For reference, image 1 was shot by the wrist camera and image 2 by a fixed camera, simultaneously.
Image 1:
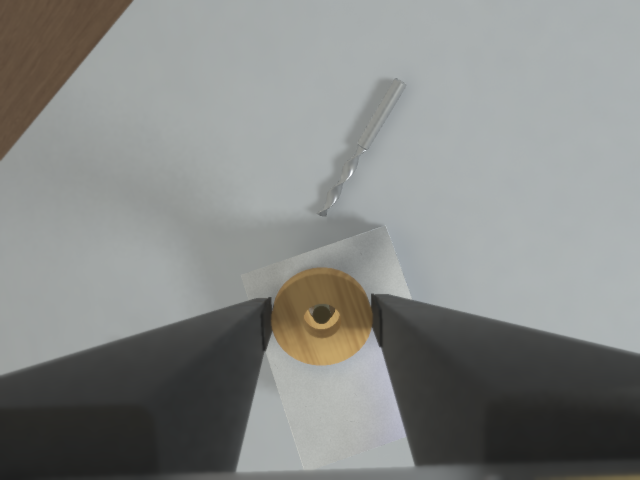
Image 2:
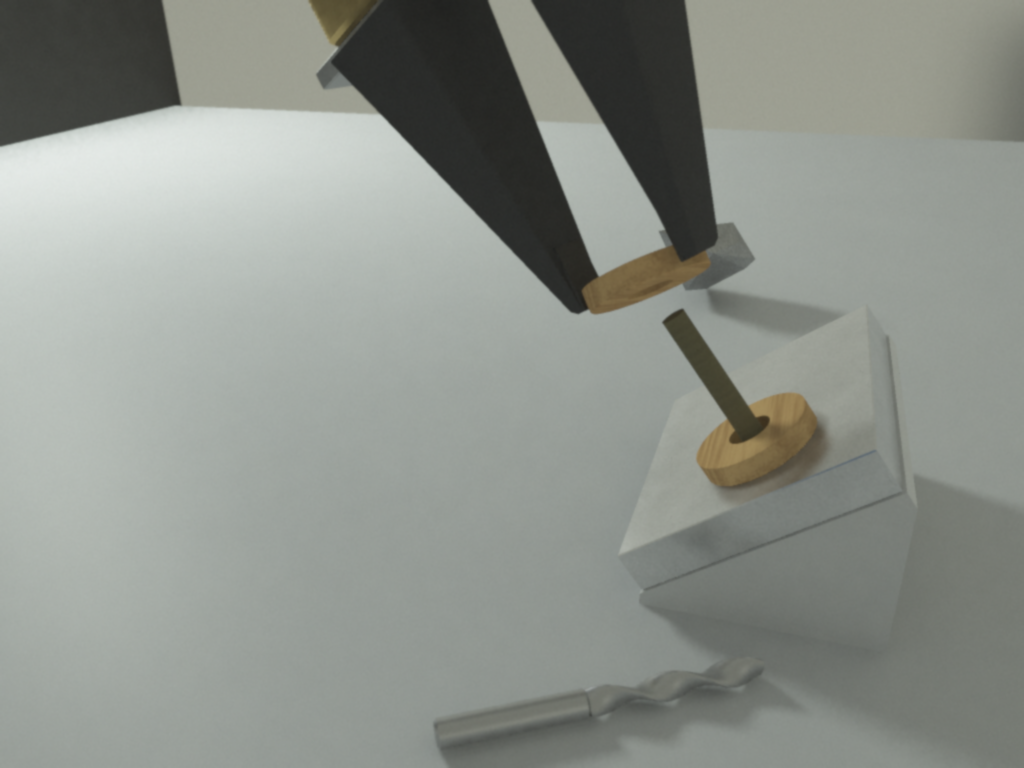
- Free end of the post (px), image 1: (321,314)
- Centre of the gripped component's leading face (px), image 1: (321,312)
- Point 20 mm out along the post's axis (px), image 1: (321,320)
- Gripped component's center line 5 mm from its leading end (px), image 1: (321,319)
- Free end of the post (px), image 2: (672,315)
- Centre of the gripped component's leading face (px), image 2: (650,289)
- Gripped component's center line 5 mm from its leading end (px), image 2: (643,272)
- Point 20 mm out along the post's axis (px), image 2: (631,253)
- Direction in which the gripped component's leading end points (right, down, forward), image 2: [0.36, 0.93, -0.09]
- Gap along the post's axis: 9.5 mm
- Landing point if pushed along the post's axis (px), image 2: (670,319)
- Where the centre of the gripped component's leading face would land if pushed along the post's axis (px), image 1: (321,310)

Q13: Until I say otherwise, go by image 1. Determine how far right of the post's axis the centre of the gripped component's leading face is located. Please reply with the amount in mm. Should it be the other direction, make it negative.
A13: 0.0

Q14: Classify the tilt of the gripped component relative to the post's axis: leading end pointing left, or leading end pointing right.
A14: Left

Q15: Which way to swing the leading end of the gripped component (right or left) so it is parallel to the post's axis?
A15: Right

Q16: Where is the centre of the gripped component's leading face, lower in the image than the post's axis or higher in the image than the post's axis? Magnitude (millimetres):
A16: Higher, 1.6 mm

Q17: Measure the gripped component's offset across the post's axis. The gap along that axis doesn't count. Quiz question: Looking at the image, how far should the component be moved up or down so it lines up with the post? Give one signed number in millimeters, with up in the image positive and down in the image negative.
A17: -1.6 mm

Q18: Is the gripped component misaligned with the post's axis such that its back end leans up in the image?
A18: No

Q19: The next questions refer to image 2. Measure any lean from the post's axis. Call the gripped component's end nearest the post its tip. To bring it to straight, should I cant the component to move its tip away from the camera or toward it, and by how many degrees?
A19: Tip away from the camera, 18°
